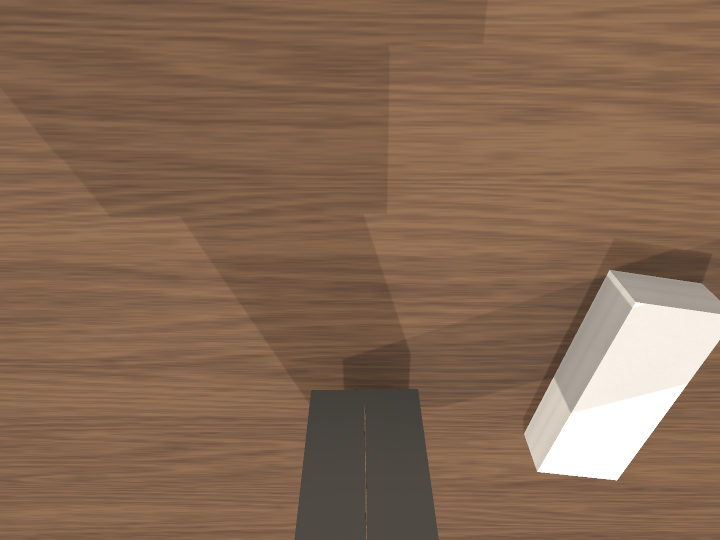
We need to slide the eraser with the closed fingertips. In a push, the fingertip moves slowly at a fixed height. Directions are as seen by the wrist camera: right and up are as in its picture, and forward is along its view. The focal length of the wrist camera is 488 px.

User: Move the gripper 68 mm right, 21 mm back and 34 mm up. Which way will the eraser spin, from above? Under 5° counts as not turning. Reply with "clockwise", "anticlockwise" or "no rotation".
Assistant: clockwise
